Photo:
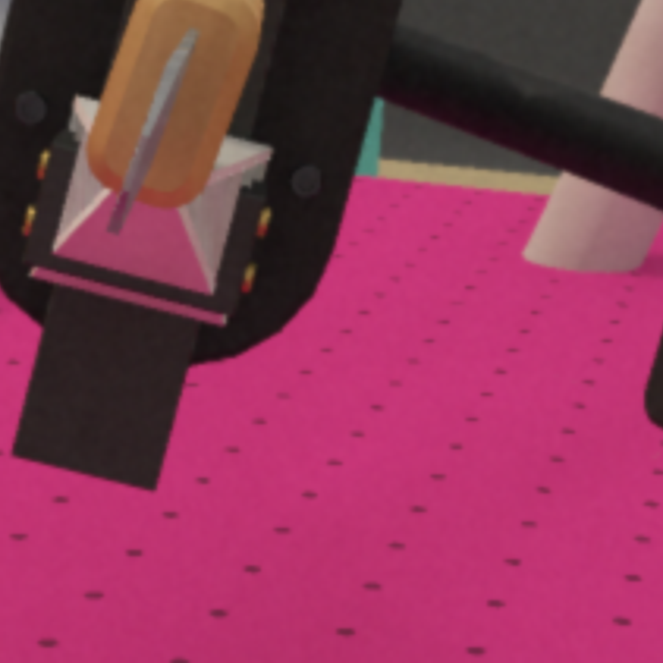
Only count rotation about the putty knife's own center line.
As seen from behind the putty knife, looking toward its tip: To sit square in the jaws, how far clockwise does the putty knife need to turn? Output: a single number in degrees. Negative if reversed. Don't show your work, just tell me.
5.4
